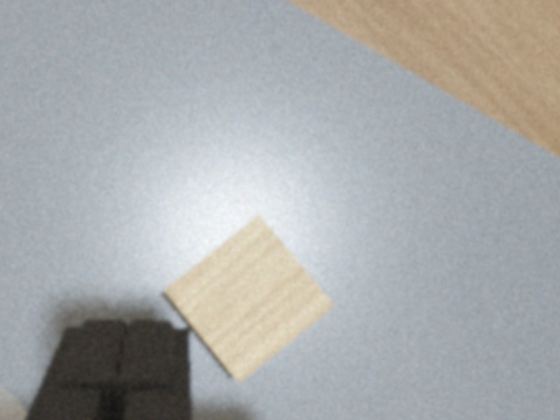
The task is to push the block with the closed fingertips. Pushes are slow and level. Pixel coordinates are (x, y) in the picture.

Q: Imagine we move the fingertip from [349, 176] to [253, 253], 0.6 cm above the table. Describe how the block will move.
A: It slides, and turns counterclockwise by about 20° (seen from above).

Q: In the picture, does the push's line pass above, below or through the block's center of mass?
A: Above it

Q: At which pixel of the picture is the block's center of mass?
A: [246, 296]
